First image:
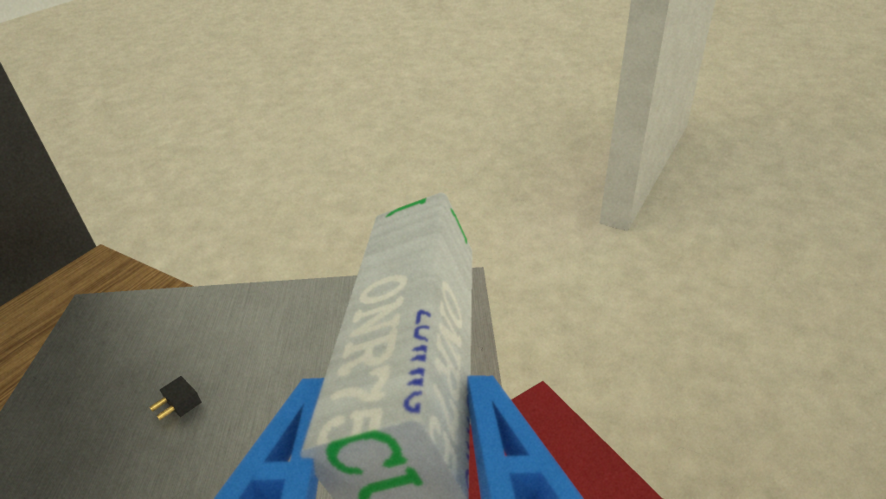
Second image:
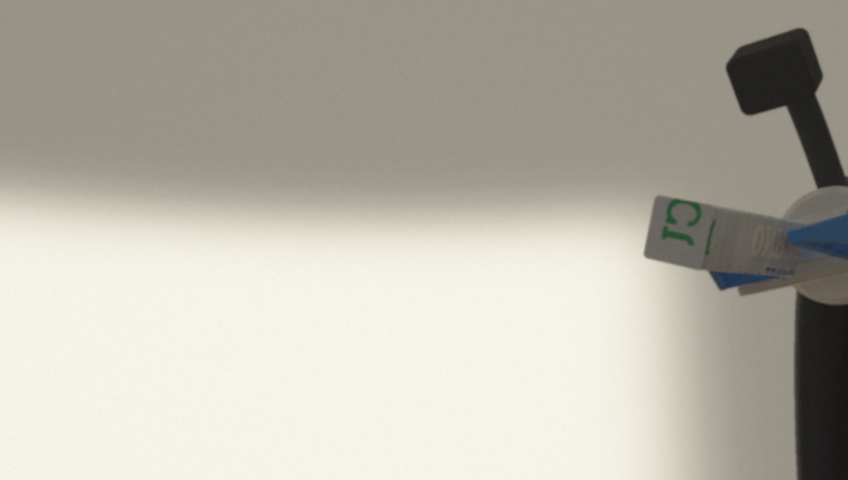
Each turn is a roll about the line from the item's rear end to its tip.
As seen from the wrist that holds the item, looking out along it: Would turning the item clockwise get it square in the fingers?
yes
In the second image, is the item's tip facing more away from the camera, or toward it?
toward
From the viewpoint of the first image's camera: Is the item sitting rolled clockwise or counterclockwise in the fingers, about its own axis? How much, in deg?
25.3° counterclockwise
